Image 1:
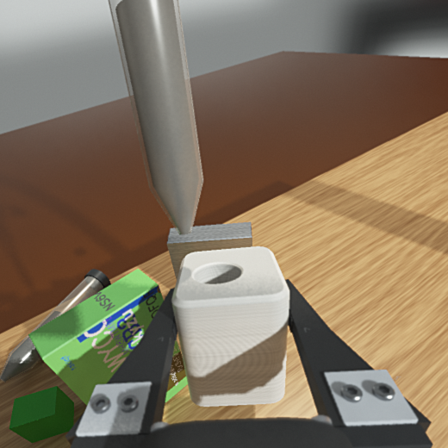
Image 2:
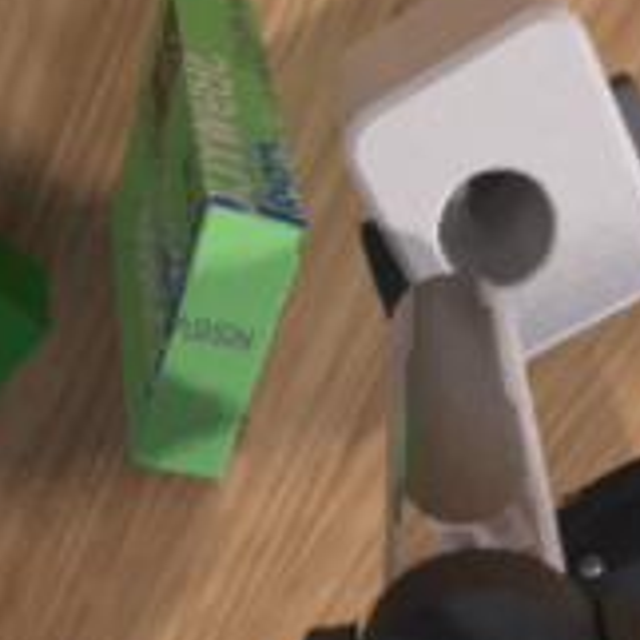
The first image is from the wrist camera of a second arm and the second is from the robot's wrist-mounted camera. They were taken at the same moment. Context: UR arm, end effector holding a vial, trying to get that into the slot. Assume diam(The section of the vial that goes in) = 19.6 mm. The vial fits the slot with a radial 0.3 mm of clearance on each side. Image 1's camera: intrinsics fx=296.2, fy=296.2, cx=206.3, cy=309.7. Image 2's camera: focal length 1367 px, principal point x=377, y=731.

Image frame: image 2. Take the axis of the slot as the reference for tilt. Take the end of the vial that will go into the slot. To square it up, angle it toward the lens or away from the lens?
Toward the lens
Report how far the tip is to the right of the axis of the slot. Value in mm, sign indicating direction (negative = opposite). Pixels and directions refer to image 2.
-10.9
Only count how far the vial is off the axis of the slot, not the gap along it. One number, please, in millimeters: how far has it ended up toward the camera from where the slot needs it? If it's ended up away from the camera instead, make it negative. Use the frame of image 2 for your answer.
-1.9 mm
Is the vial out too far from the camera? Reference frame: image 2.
Yes
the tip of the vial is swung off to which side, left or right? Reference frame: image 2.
right
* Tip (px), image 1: x=185, y=233
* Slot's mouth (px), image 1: x=217, y=272
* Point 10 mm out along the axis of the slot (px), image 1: x=215, y=249
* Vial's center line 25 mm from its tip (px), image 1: x=172, y=161
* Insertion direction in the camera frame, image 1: [0.10, 0.85, 0.52]
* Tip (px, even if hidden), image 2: x=449, y=299
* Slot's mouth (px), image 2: x=496, y=230
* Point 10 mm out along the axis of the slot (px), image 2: x=503, y=249
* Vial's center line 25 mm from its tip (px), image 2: x=453, y=353
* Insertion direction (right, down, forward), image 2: [-0.05, -0.60, 0.80]
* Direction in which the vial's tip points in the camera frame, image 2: [0.02, -0.58, 0.82]
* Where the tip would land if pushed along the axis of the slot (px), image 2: x=439, y=264
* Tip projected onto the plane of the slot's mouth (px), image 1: x=191, y=274
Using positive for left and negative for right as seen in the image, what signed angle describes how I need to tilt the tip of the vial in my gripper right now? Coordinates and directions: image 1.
2°
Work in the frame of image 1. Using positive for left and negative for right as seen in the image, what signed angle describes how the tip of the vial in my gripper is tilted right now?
-2°
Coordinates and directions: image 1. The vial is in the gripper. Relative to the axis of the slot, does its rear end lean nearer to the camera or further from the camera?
Further
